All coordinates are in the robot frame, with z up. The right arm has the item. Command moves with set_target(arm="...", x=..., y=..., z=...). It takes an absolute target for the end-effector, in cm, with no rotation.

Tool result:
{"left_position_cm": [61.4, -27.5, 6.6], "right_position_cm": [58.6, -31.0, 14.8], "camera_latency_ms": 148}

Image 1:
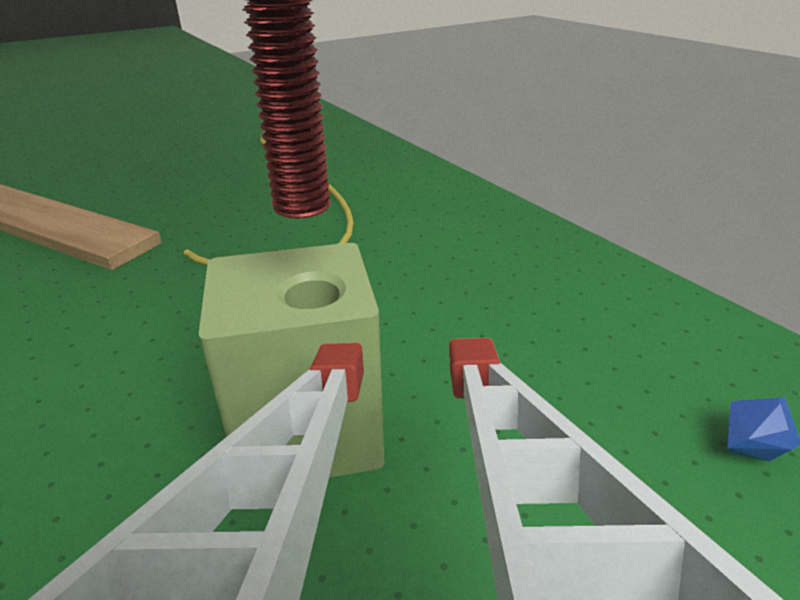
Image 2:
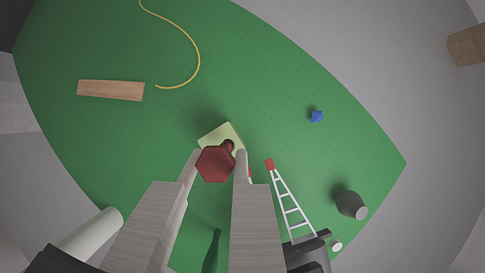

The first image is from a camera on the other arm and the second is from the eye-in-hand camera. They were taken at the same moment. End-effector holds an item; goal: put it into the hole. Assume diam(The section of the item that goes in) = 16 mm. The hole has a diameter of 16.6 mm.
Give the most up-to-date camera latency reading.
148 ms

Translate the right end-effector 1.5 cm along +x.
set_target(arm="right", x=60.1, y=-31.0, z=14.8)
